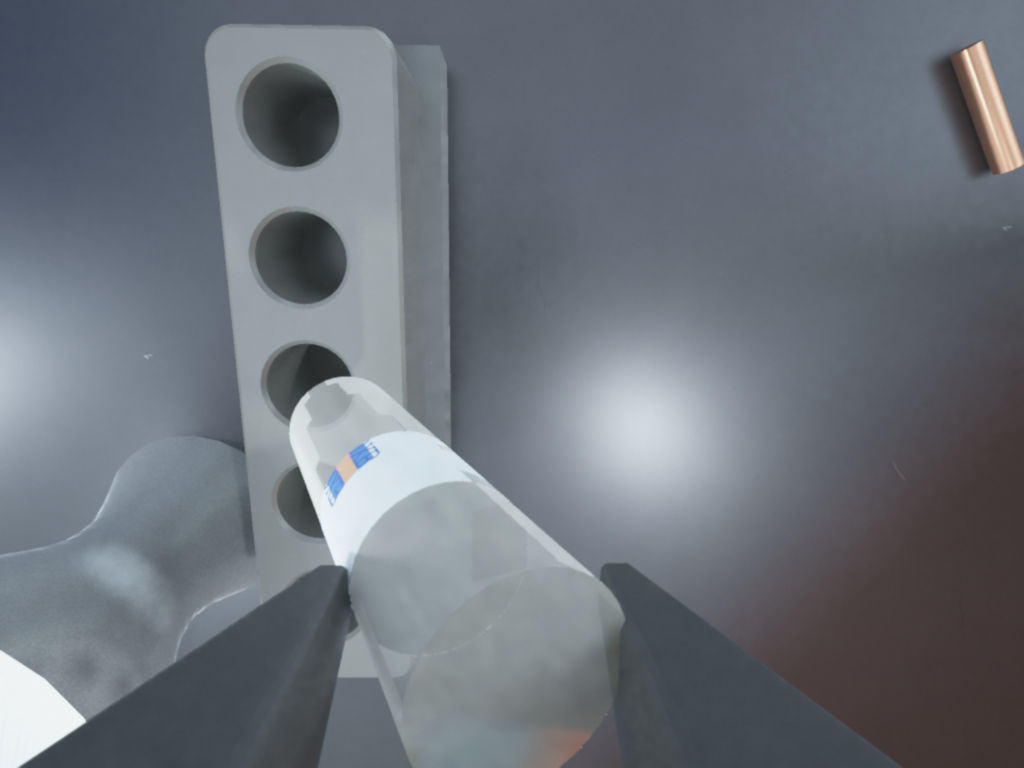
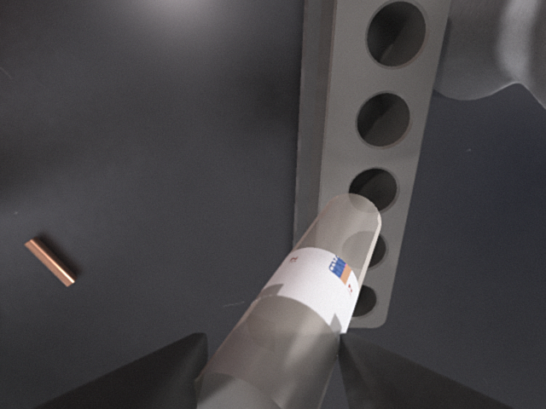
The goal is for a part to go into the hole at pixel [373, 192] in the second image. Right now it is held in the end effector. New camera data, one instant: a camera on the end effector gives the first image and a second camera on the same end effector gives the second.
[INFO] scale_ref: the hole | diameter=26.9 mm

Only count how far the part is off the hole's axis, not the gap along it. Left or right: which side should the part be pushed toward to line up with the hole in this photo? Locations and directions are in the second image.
right
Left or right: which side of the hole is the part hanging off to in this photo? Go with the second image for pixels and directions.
left
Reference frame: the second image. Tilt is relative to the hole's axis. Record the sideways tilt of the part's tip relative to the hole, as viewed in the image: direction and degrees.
Right, 25°
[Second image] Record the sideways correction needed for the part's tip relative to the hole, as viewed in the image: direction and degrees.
Left, 25°
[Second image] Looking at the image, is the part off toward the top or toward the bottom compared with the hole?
It's off toward the top of the image.
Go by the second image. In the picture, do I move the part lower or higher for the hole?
Move it lower in the picture.
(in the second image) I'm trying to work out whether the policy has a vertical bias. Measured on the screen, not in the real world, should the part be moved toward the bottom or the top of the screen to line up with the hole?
Bottom
